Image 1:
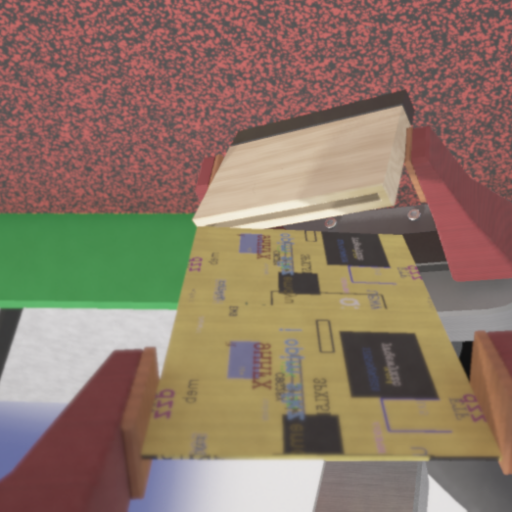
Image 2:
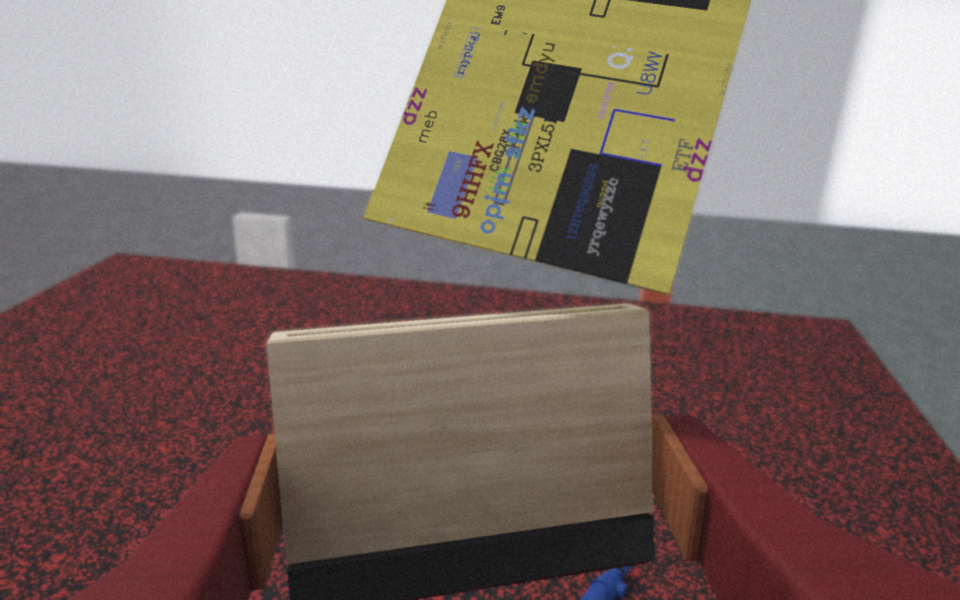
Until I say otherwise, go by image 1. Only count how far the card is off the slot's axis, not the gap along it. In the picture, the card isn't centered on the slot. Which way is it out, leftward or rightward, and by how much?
Rightward, 5.2 mm
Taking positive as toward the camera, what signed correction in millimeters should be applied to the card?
-6.2 mm
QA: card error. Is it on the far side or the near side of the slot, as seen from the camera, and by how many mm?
Near side, 6.2 mm
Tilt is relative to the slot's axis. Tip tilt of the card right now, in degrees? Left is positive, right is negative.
+9°
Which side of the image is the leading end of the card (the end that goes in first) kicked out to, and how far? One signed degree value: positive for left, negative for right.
9°
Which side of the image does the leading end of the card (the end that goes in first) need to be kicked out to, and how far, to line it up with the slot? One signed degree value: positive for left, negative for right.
-9°
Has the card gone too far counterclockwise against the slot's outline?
No
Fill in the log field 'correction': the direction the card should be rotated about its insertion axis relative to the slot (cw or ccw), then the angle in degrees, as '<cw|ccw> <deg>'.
ccw 28
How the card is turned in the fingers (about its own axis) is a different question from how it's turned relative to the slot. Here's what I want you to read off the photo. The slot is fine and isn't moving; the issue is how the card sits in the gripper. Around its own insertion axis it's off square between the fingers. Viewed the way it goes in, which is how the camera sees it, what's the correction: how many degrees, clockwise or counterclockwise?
5 degrees counterclockwise
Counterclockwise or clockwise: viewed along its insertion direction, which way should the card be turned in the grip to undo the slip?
It should be turned counterclockwise in the grip.
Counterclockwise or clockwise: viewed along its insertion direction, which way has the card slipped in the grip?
It has slipped clockwise in the grip.
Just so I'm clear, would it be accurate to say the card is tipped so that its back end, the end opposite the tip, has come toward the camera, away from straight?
Yes
